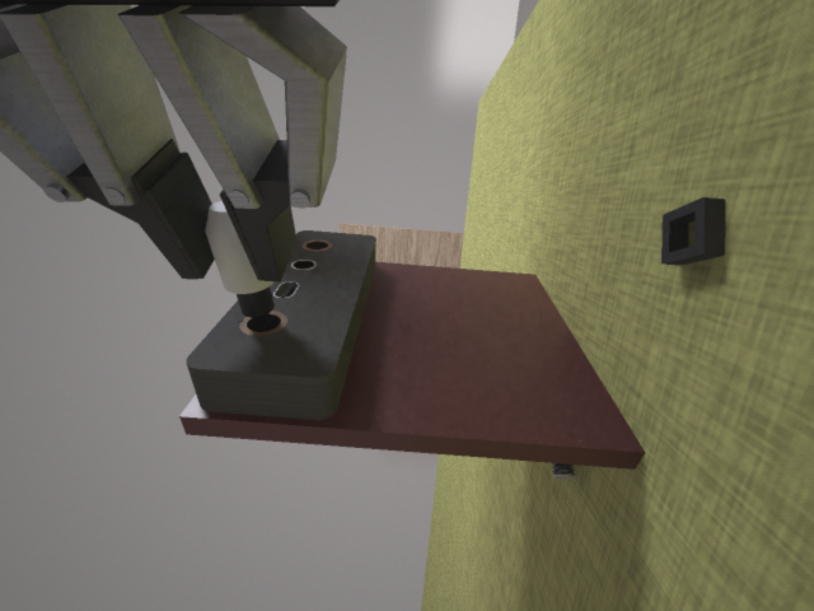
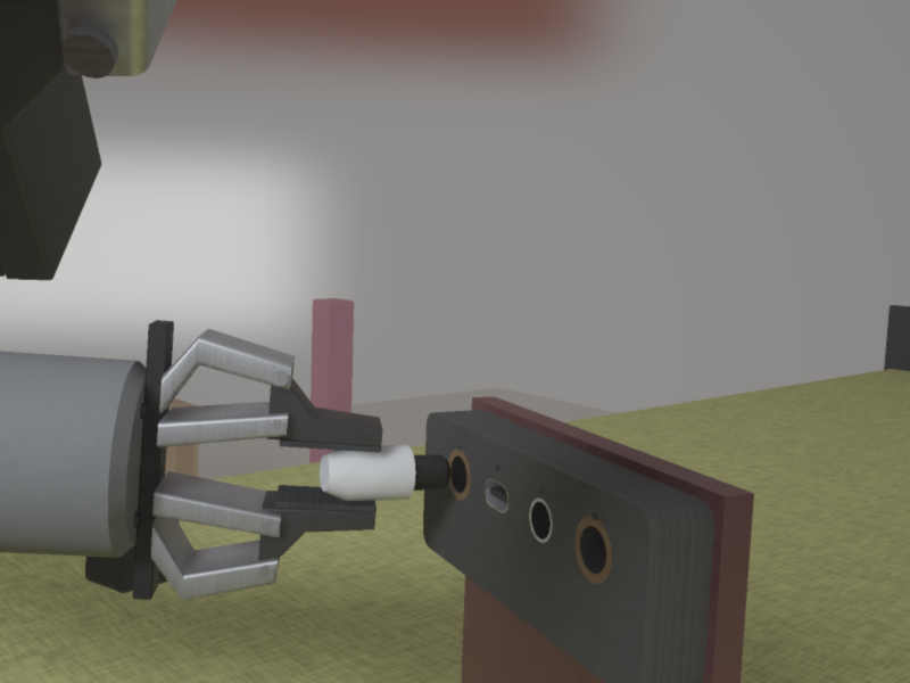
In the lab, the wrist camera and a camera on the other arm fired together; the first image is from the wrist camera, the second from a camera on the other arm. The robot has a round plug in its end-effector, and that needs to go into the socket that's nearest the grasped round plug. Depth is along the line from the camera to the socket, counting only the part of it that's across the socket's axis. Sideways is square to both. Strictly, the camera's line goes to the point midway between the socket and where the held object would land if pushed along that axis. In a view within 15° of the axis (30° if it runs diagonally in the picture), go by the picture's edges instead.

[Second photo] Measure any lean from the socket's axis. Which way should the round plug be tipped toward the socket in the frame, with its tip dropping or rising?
rising
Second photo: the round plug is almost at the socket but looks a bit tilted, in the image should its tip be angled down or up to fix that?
its tip should be angled up.
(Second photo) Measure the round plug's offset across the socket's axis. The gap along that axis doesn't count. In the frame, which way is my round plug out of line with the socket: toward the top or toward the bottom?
top
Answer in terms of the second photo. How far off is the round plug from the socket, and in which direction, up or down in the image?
1.1 mm up
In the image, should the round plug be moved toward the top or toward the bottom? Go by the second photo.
Bottom
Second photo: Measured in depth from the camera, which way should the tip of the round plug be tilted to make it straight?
Away from the camera
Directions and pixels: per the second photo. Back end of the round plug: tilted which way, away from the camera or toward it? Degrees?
Away from the camera, 2.8°
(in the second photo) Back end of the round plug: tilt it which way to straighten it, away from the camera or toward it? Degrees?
Toward the camera, 2.8°
